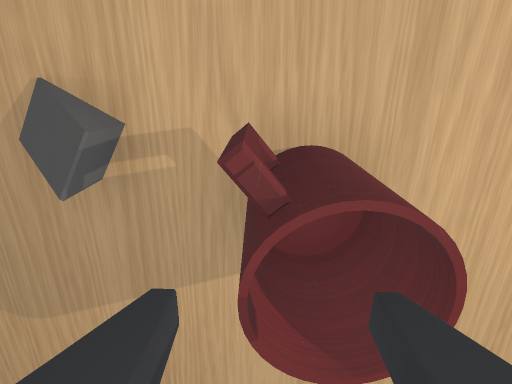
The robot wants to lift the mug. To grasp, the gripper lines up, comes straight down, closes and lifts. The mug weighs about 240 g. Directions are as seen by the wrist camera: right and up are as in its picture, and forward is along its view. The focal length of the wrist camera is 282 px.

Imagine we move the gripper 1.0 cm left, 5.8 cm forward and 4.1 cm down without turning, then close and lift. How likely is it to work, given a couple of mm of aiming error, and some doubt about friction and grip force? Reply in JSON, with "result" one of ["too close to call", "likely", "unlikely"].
{"result": "unlikely"}

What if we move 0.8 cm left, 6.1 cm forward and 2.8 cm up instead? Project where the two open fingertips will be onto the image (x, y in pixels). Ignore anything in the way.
[193, 210] and [310, 212]

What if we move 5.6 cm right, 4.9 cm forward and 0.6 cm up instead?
[315, 254] and [441, 256]

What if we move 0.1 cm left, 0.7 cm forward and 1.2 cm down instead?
[181, 330] and [361, 333]

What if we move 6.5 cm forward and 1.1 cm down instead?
[209, 279] and [323, 280]
